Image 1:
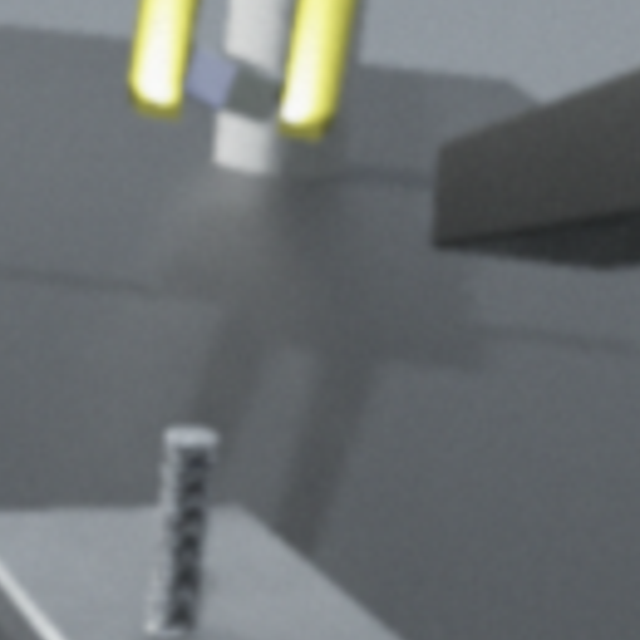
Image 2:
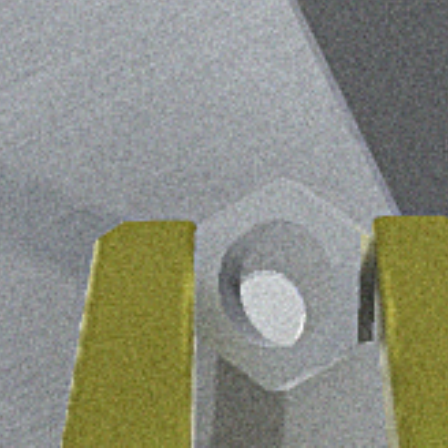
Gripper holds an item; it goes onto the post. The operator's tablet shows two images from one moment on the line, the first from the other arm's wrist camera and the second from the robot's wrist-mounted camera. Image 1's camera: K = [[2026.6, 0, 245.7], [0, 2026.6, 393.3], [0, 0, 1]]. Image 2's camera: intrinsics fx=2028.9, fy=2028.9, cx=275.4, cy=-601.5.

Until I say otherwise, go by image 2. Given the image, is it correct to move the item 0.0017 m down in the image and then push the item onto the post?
No. Swing the item's back end 15° right, pivoting on its leading end. Then make that move, and slide it straight on.
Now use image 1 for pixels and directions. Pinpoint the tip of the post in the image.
[193, 434]
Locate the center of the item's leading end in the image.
[226, 107]
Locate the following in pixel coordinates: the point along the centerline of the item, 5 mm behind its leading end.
[243, 63]
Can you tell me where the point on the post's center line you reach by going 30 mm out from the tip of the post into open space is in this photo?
[221, 170]
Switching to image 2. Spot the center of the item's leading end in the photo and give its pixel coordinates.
[294, 283]
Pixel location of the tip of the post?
[266, 313]
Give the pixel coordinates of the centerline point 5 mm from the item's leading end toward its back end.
[275, 282]
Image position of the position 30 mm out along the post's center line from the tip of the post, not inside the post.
[286, 315]
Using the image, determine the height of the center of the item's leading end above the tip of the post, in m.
0.0370
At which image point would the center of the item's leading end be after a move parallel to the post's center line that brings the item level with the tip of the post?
[268, 288]
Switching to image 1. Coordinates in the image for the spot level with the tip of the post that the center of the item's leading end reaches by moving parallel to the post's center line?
[190, 438]
